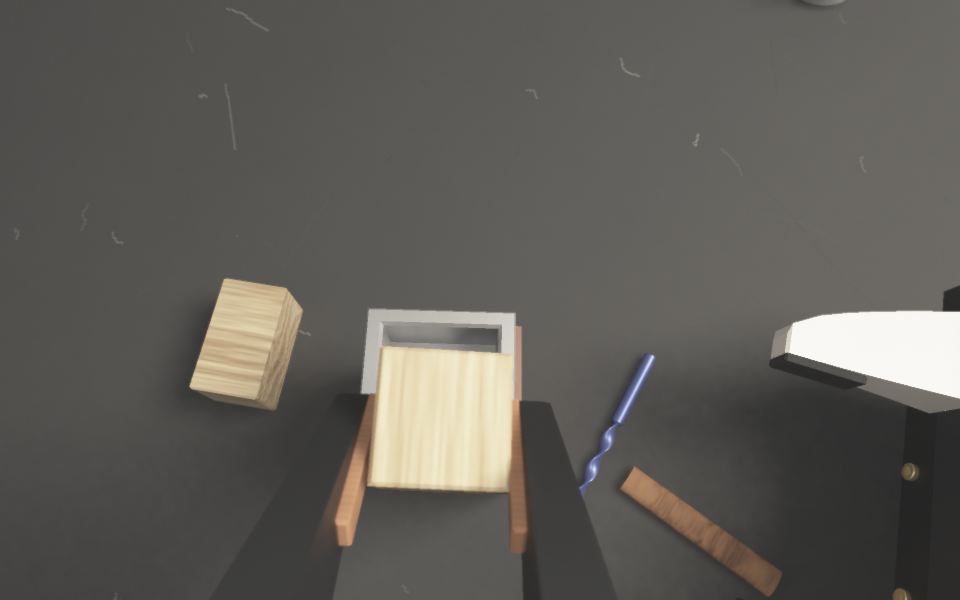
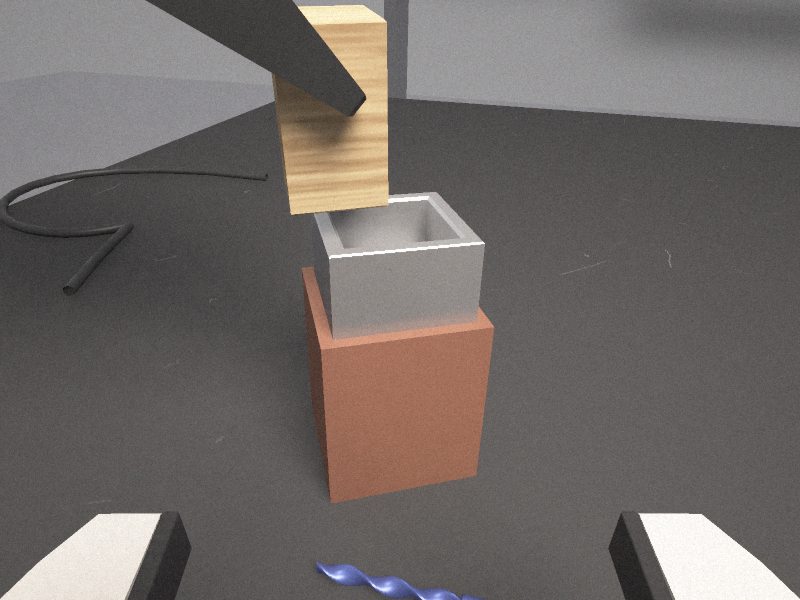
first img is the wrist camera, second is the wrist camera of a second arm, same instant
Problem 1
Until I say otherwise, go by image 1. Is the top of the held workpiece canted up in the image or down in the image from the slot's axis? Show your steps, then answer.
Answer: Lower end at (437, 439)
30 mm back along its center line: (441, 422)
If it were straight, that would be at (430, 416)
The difference has a component of 6.2 px down in the image
At about 6.02 px/mm, that's 6.2 / 6.02 = 1.0 mm
Its top leans asin(1.0 / 30) = 2° that way, so its lower end points up in the image
Final answer: Down
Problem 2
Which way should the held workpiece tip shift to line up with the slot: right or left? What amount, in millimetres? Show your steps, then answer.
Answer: Lower end at (437, 439), slot at (438, 382)
Gap along the axis ≈ 8.1 mm
Pushed straight in, it lands at (439, 443)
Its miss has a component of 2.4 px right
Scale that way ≈ 4.37 px/mm
Offset = 2.4 / 4.37 = 0.5 mm
Final answer: Left, 0.5 mm
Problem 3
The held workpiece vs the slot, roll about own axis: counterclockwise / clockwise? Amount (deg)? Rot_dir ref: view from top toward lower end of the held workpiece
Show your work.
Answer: Across its lower end, its midline runs from (390, 436) to (485, 441)
Matched to the slot, that would run from (390, 437) to (485, 441)
So it's rolled about 1° clockwise
Final answer: Clockwise, 1°
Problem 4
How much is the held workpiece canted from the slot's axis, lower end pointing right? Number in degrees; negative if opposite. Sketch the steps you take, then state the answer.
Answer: Lower end at (437, 439)
30 mm back along its center line: (441, 422)
If it were straight, that would be at (430, 416)
The difference has a component of 11.7 px right
At about 6.0 px/mm, that's 11.7 / 6.0 = 2.0 mm
Its top leans asin(2.0 / 30) = 4° that way, so its lower end points left
Final answer: -4
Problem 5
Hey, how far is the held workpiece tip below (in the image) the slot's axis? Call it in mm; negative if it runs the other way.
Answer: 14.0
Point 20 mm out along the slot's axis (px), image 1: (434, 361)
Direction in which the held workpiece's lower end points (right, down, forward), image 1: [-0.08, 0.29, 0.95]
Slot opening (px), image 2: (390, 219)
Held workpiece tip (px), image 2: (333, 193)
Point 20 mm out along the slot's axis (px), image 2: (391, 138)
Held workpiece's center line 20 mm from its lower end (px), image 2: (327, 105)
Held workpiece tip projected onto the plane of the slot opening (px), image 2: (335, 225)
